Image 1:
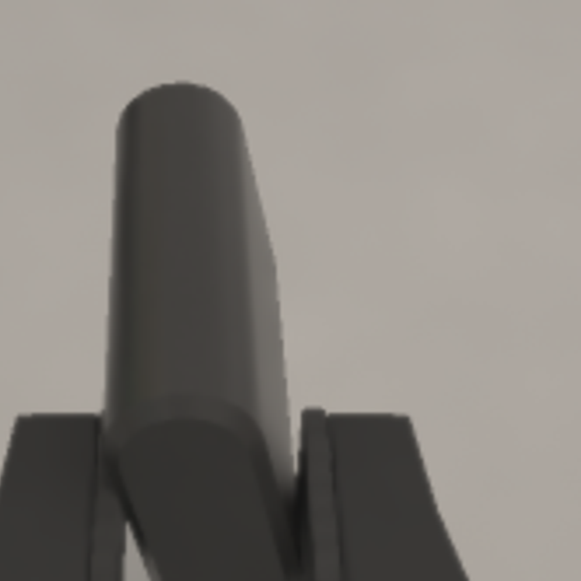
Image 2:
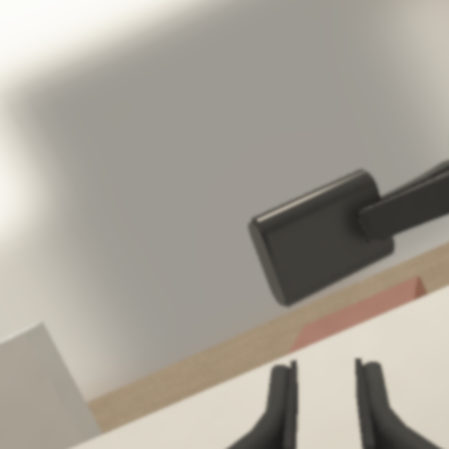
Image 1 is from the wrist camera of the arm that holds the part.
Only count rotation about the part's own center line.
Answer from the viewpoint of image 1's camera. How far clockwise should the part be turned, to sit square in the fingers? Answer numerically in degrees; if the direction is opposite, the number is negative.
12

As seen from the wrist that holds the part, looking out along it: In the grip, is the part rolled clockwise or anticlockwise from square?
Anticlockwise
